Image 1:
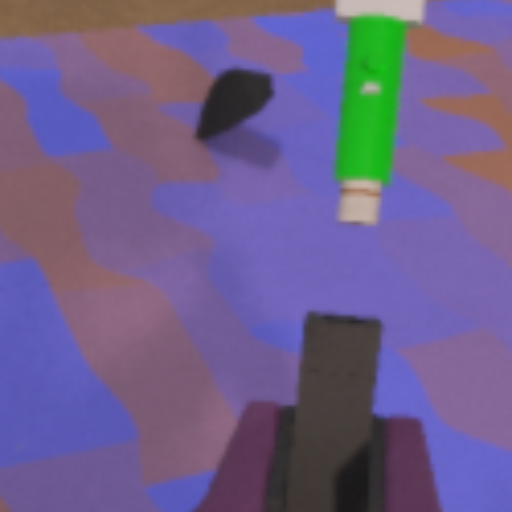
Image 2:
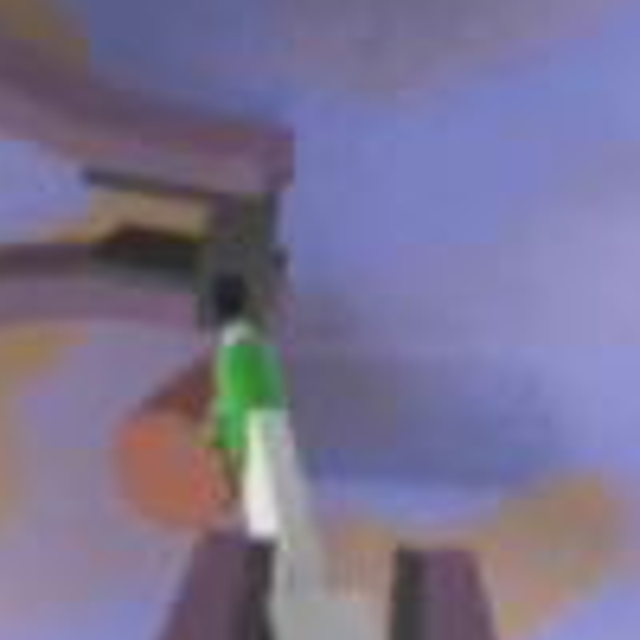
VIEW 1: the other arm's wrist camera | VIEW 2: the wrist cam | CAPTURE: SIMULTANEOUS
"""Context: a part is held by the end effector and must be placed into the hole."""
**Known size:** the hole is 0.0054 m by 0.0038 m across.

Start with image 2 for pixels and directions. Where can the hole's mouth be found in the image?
(230, 293)
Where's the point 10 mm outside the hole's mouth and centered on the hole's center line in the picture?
(221, 334)
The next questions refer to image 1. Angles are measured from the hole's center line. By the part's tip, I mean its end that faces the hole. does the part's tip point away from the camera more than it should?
no
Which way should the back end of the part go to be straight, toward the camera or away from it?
Toward the camera, by 11°.
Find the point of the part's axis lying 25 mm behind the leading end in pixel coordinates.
(379, 10)
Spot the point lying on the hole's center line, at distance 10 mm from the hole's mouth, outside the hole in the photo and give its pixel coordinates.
(352, 234)
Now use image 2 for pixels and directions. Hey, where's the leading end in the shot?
(239, 344)
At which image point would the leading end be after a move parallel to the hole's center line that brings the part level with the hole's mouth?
(249, 298)
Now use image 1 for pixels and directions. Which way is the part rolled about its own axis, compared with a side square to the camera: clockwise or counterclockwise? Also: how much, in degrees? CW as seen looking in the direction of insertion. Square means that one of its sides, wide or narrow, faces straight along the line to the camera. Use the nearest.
Can't tell exactly from this view: somewhere between 9° clockwise and 39° counterclockwise. I'd look again from closer, or from another side.
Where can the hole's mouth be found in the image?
(343, 319)
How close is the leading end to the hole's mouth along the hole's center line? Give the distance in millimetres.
11.2 mm
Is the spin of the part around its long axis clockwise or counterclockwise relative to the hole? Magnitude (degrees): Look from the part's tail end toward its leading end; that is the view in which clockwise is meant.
Can't tell exactly from this view: probably between 18° clockwise and 16° counterclockwise. A closer look or another angle would help.
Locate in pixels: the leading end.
(357, 223)
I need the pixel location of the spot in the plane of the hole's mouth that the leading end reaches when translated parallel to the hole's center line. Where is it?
(347, 317)
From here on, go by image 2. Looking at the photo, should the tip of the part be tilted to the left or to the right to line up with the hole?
To the right.
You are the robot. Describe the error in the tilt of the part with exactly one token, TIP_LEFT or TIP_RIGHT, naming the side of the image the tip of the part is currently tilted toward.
TIP_LEFT
